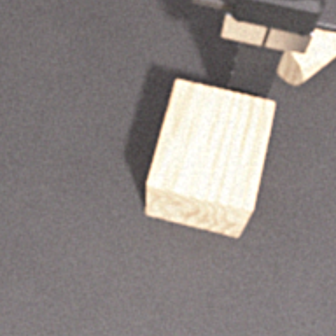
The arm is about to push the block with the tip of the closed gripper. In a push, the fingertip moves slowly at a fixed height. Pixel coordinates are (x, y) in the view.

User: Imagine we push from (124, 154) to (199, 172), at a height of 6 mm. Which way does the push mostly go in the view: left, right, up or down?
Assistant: right

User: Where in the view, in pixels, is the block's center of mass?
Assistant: (208, 160)

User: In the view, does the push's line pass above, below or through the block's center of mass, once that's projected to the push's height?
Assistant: Through it

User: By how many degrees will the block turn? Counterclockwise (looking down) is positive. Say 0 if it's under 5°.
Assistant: 0
